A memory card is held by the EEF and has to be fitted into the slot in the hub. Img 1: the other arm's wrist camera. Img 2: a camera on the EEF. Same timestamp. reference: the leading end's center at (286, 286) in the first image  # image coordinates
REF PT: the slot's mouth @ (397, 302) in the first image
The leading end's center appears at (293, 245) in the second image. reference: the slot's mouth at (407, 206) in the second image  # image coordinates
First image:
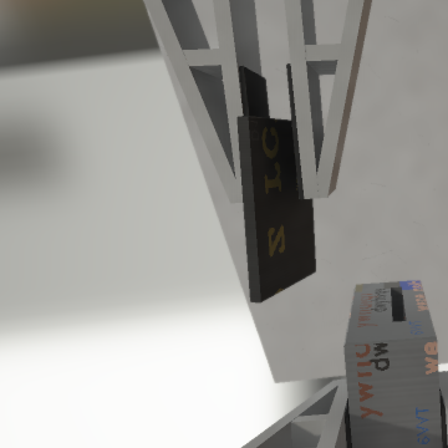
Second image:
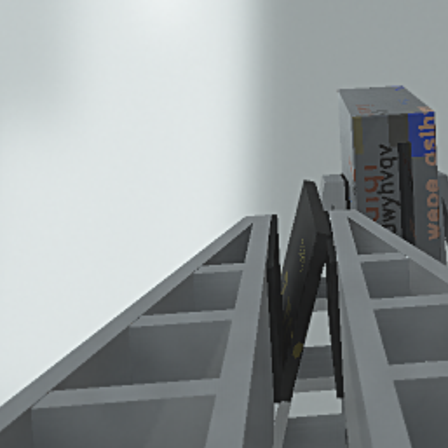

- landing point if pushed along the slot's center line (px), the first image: (289, 315)
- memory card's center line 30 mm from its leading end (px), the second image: (302, 312)

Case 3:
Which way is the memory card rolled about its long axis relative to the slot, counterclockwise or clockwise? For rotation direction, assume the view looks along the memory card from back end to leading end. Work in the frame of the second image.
clockwise

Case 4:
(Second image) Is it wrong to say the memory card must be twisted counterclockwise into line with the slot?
No

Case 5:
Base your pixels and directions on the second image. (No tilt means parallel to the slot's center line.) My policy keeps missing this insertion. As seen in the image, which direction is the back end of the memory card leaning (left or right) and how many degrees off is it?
Right, 2 degrees

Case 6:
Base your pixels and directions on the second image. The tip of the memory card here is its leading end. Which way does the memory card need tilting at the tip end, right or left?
Right

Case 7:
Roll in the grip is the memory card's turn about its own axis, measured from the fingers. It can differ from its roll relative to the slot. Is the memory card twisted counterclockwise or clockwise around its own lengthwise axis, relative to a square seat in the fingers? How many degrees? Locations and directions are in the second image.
clockwise, 17°
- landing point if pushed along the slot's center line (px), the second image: (293, 234)
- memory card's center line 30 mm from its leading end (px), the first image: (277, 130)
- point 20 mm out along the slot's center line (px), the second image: (425, 240)
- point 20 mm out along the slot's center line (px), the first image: (391, 207)

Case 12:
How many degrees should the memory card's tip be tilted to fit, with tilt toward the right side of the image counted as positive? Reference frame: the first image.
2°

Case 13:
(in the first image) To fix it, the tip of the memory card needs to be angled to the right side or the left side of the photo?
It needs to be angled to the right side.
